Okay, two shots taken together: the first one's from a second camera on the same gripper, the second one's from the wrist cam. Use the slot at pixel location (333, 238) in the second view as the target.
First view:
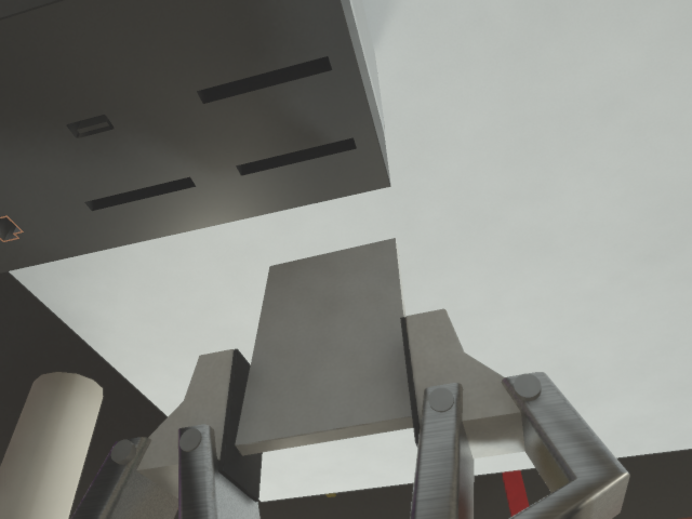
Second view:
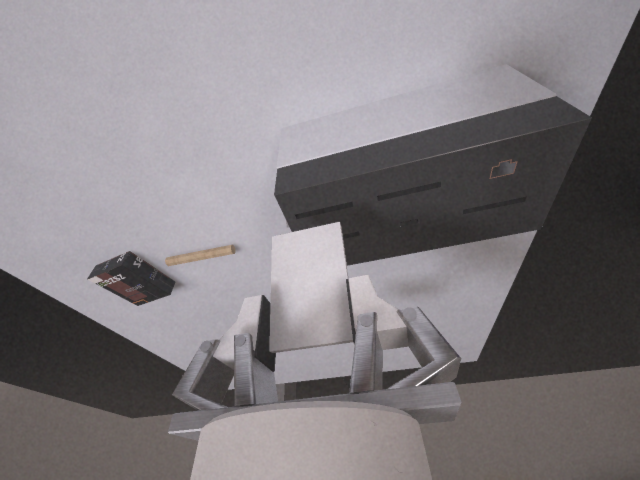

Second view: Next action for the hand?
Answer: Tilt the held slat's tail end 10° toward the camera, pivoting on its leading end. Shift the held slat 1.58 cm right and 3.83 cm away from the camera. Then guide it straight in.
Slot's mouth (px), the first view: (263, 80)
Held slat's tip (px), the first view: (333, 256)
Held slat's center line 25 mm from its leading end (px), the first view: (330, 318)
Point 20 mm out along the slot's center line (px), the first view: (257, 123)
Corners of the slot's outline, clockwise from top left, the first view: (196, 91), (328, 56), (332, 70), (203, 104)
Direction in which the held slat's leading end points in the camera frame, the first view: [0.01, -0.60, 0.80]
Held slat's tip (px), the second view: (306, 231)
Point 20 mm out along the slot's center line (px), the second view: (335, 260)
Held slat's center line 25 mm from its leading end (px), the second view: (308, 273)
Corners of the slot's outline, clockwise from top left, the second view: (306, 242), (358, 231), (359, 235), (308, 246)
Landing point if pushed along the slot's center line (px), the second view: (306, 195)
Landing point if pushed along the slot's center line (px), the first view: (331, 186)
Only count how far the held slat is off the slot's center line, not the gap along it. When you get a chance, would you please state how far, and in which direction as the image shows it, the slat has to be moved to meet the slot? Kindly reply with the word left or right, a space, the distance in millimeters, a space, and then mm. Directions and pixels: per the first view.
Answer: left 21.1 mm
